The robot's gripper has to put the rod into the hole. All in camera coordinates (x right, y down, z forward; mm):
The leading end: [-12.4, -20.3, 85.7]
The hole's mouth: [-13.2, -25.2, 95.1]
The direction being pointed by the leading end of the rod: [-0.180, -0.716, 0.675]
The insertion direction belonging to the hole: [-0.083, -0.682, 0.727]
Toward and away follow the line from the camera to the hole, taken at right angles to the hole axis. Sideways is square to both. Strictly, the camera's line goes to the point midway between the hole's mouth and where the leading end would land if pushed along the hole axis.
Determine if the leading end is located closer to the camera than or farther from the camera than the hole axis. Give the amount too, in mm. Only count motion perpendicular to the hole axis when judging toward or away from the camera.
closer, 2.9 mm
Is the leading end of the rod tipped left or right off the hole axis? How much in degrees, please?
left, 6 degrees
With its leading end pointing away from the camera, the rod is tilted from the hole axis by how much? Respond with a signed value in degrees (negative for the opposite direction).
-3
